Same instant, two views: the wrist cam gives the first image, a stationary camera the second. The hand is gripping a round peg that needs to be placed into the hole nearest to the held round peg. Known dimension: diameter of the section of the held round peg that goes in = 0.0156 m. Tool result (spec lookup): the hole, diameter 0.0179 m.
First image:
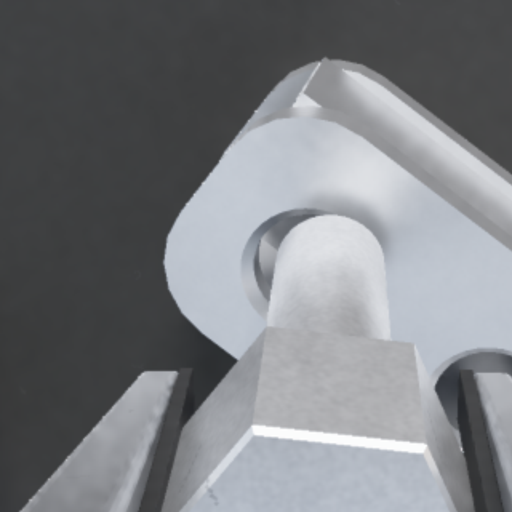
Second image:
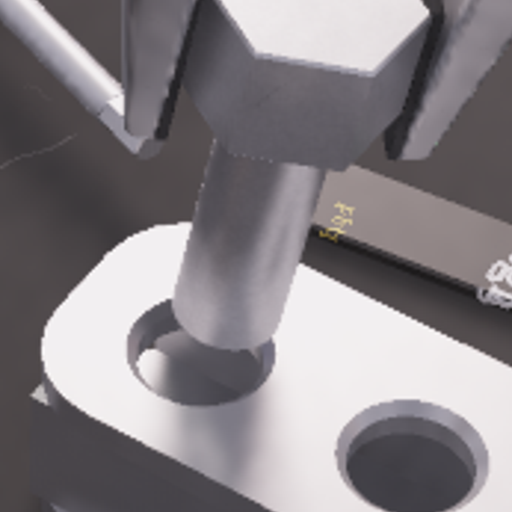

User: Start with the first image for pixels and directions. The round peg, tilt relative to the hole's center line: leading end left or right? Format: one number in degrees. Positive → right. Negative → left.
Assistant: -7
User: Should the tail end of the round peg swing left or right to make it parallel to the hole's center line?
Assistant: left
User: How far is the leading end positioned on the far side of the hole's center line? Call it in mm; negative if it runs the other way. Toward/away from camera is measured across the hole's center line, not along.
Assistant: -4.7
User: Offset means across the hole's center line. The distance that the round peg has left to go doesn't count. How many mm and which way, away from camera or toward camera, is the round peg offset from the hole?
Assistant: 4.7 mm toward the camera.
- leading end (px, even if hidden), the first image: x=330, y=259
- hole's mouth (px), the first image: x=310, y=274
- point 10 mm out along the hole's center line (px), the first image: x=298, y=307
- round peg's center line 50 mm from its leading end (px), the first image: x=323, y=490
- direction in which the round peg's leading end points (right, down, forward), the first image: [-0.01, -0.24, 0.97]
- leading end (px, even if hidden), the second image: x=223, y=317
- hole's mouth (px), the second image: x=200, y=350
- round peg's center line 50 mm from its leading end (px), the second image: x=299, y=54
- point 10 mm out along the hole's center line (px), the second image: x=204, y=301
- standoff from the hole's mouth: 2.4 mm
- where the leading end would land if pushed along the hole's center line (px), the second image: x=222, y=329
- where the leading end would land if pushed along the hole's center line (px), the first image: x=332, y=252
